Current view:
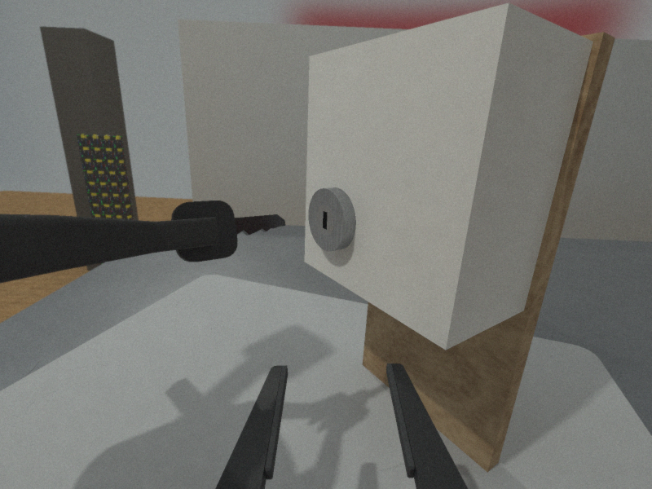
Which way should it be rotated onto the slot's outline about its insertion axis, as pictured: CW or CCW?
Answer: CW
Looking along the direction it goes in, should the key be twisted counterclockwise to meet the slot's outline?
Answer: No.
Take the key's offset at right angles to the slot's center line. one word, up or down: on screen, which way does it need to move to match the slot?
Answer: down
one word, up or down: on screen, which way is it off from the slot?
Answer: up
